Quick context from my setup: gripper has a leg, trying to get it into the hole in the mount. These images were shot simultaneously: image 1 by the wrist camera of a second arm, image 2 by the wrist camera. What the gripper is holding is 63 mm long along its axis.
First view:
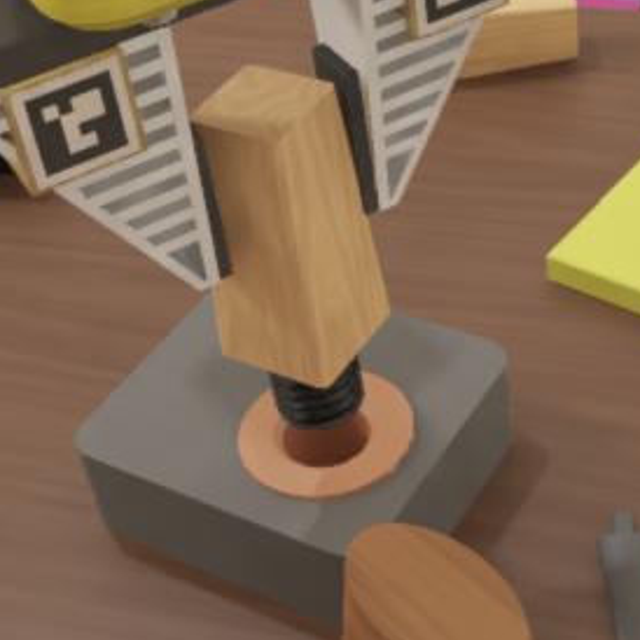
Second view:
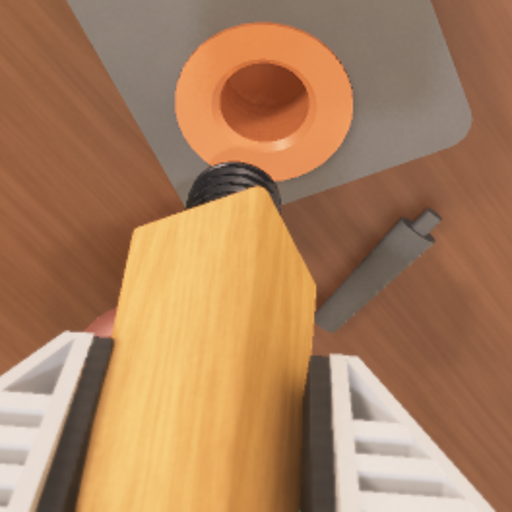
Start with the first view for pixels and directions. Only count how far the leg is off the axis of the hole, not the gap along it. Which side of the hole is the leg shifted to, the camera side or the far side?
The camera side, 10 mm.
